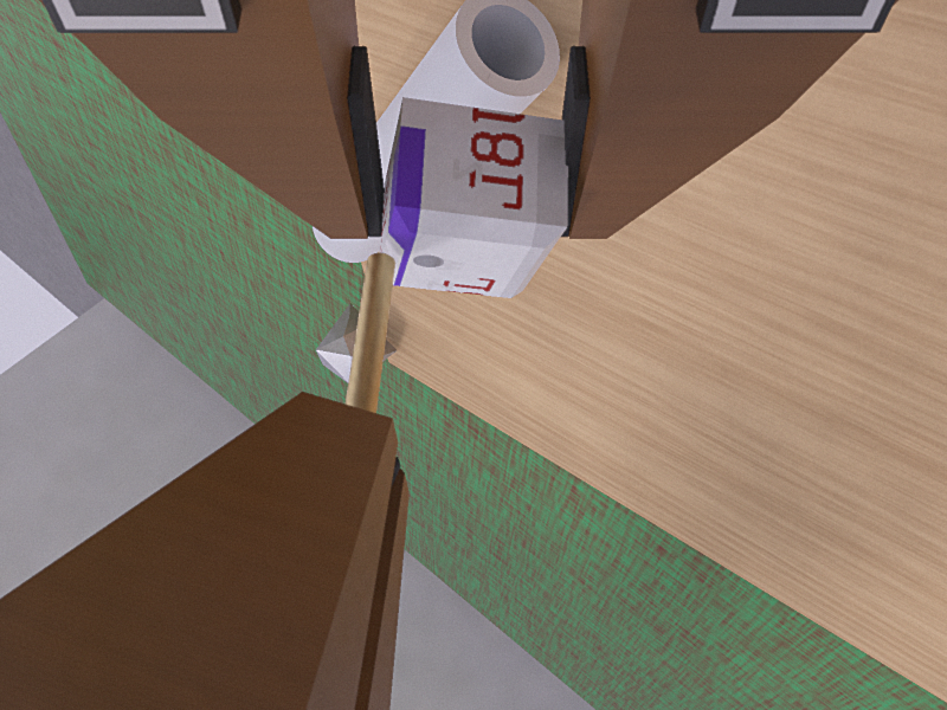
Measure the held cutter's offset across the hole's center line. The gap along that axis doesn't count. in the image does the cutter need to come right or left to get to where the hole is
right
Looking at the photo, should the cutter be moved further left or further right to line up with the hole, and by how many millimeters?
Further right, 7 mm
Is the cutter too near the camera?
Yes
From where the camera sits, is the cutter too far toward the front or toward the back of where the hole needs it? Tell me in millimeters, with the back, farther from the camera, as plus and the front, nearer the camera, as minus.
-1 mm
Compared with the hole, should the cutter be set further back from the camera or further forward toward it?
Further back
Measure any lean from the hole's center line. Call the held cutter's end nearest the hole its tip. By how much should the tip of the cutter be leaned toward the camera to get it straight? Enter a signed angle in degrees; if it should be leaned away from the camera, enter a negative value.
17°
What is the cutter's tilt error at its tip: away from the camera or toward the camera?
The tip is off by 17° away from the camera.
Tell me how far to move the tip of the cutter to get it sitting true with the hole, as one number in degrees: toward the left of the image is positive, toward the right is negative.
2°
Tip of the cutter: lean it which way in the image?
Left
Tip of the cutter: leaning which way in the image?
Right
